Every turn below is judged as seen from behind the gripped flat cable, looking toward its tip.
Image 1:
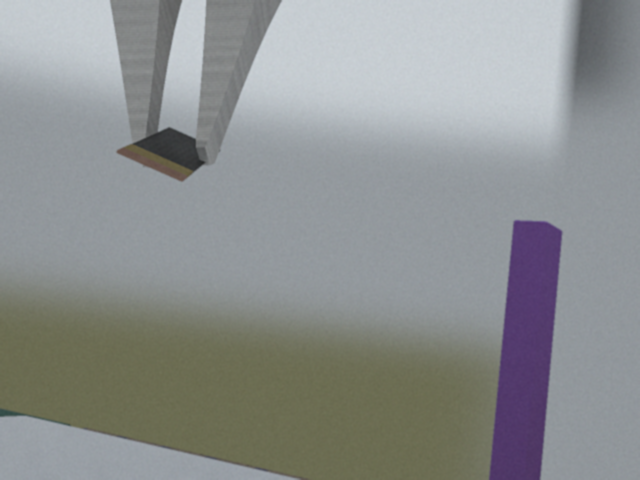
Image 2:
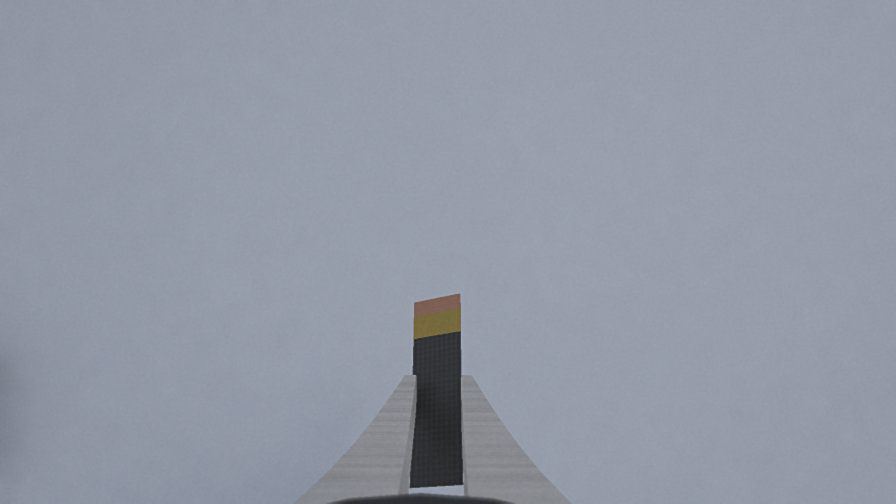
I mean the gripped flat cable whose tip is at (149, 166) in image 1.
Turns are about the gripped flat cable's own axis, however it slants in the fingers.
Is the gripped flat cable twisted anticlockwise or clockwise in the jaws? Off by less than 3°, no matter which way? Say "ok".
anticlockwise
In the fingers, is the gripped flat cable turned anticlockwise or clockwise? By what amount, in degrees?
26° anticlockwise
